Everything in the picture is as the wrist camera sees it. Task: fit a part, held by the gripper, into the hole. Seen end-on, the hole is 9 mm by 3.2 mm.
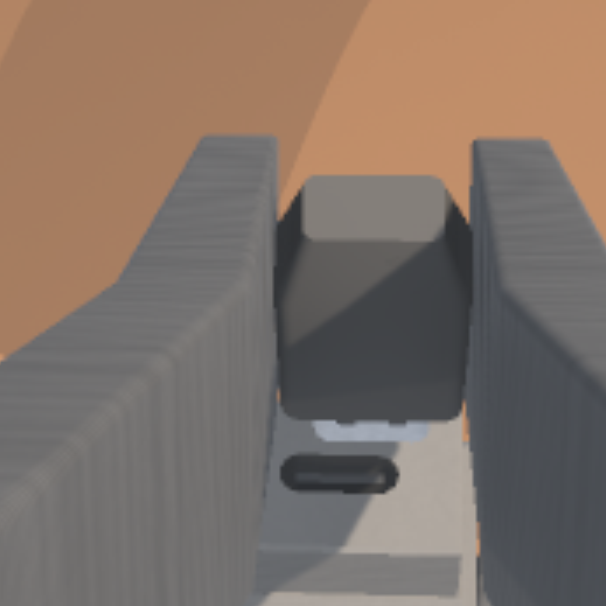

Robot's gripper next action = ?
Move the part 2.4 mm left. Then slide it straight in.

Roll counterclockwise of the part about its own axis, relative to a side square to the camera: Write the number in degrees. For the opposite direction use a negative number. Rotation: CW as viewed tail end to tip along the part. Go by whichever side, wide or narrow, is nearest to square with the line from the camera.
-0.2
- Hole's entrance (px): [339, 473]
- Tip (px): [371, 428]
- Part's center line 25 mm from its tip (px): [373, 236]
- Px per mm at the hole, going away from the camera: 11.8
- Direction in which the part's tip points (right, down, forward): [0.01, 0.55, 0.84]
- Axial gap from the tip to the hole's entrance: 7.7 mm
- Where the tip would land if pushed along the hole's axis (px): [371, 476]
